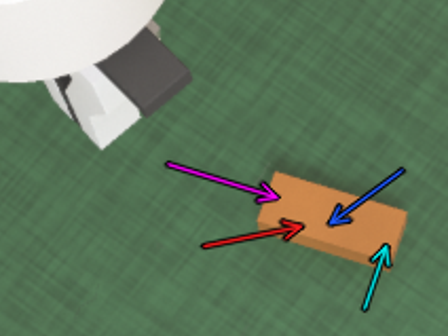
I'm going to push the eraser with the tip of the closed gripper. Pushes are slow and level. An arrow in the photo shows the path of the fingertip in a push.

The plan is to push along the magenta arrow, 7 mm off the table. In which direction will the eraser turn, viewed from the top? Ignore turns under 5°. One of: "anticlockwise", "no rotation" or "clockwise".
no rotation
